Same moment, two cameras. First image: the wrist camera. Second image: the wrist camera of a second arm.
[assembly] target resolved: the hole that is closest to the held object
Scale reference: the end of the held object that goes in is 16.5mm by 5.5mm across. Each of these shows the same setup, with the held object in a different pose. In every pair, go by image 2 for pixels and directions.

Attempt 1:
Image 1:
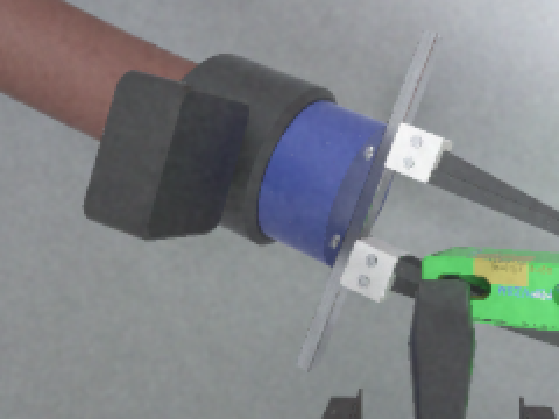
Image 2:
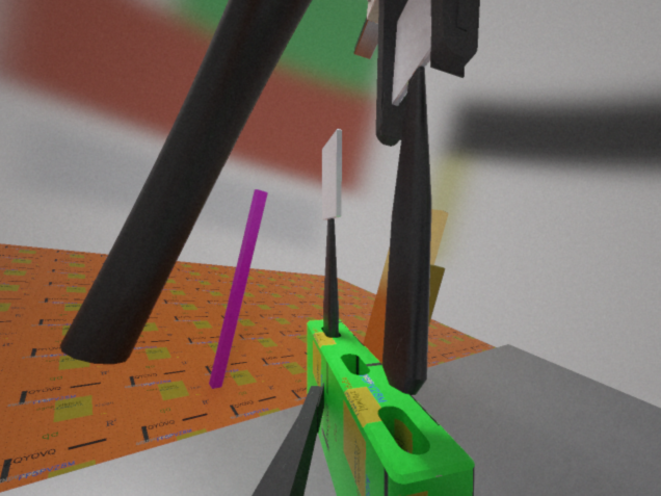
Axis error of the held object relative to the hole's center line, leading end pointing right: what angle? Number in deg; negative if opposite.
-2
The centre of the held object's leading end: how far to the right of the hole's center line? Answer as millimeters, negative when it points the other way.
0
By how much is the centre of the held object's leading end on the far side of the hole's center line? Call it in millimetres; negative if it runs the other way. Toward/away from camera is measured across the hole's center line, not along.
-4
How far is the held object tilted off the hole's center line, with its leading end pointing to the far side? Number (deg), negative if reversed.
-17
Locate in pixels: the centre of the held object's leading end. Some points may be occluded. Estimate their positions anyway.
(401, 389)

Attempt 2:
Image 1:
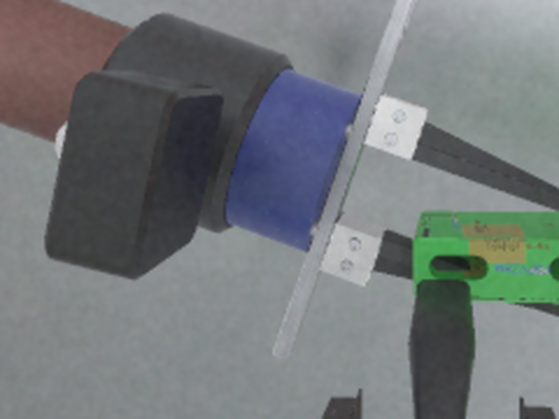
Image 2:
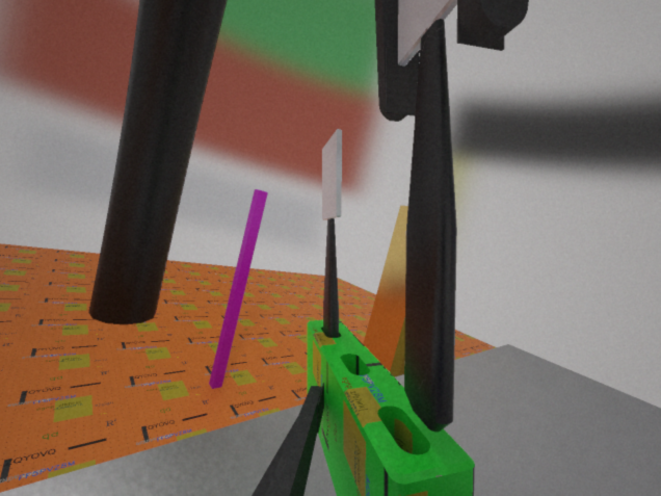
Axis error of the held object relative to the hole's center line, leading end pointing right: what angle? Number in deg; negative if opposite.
0
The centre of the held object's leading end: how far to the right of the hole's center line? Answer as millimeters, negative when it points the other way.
6
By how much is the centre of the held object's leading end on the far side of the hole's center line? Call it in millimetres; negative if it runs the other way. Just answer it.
-2
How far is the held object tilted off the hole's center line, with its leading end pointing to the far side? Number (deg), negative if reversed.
0
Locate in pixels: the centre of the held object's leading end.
(426, 418)

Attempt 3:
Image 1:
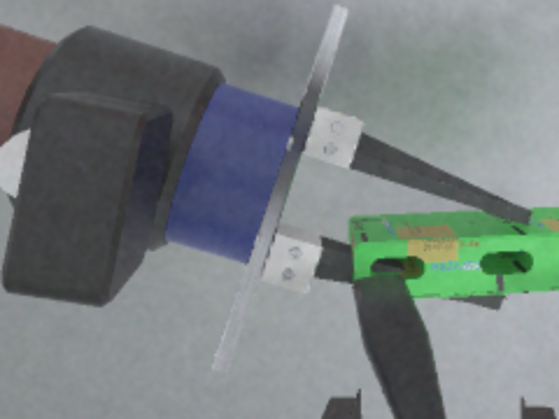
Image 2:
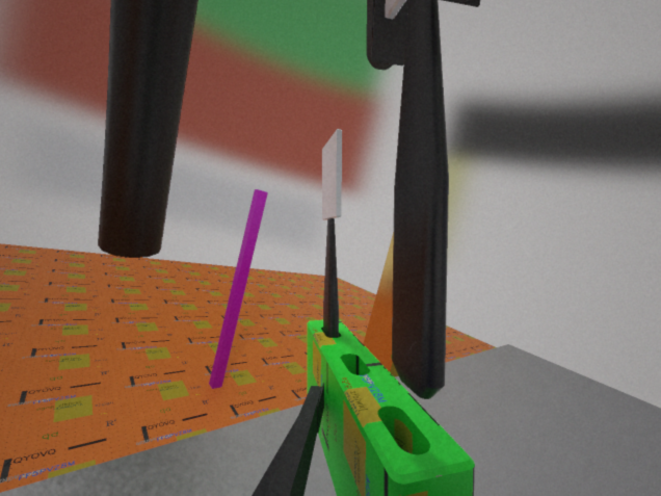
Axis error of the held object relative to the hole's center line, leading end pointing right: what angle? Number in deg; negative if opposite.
0
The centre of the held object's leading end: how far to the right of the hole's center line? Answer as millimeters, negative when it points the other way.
3
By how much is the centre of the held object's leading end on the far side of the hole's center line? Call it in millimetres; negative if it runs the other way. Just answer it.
-8
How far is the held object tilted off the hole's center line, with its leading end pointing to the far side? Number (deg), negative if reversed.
-1
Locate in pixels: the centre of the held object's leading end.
(415, 387)

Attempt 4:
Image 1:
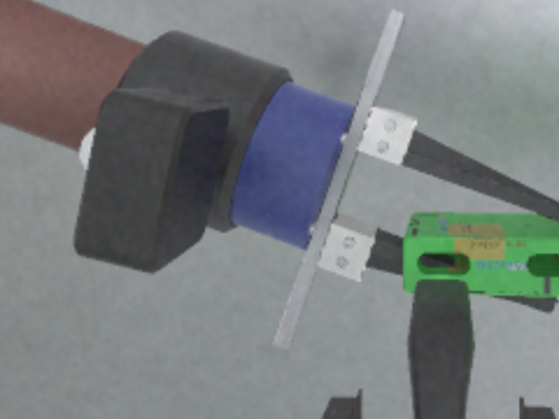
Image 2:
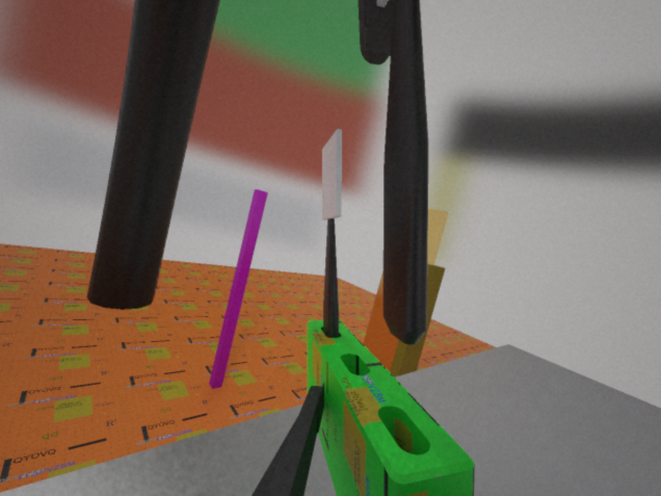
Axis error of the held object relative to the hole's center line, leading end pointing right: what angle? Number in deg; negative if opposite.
0
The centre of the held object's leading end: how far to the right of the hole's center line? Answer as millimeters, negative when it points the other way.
0
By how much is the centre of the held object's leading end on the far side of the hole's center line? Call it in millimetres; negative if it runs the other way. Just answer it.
-1
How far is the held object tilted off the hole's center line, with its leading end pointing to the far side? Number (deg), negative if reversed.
0
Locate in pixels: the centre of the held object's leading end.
(402, 337)
